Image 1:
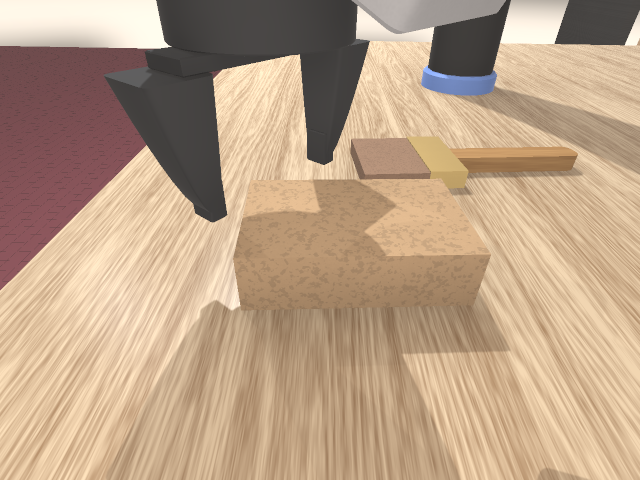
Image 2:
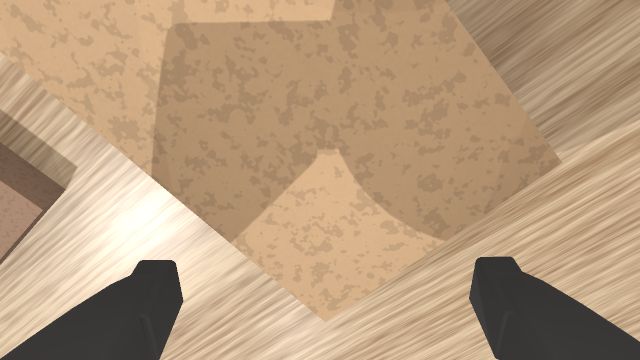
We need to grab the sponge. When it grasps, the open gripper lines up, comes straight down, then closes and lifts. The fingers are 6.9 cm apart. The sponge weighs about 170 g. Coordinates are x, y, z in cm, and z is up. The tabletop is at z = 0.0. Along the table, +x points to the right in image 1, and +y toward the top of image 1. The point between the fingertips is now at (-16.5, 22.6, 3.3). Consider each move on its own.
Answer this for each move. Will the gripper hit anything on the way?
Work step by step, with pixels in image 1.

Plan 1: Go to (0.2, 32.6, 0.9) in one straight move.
Path of the gripper's tip: (272, 183) to (504, 153)
Height above the table: 3.3 cm to 0.9 cm
After 3.0 cm, a finger hits the sponge at (267, 198).
Answer: Yes

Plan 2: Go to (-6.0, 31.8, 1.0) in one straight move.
Path of the gripper's tip: (272, 183) to (427, 155)
Height above the table: 3.3 cm to 1.0 cm
After 2.2 cm, a finger hits the sponge at (250, 198).
Answer: Yes

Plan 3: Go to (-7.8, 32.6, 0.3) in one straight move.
Path of the gripper's tip: (272, 183) to (399, 159)
Height above the table: 3.3 cm to 0.3 cm
After 1.6 cm, a finger hits the sponge at (253, 209).
Answer: Yes
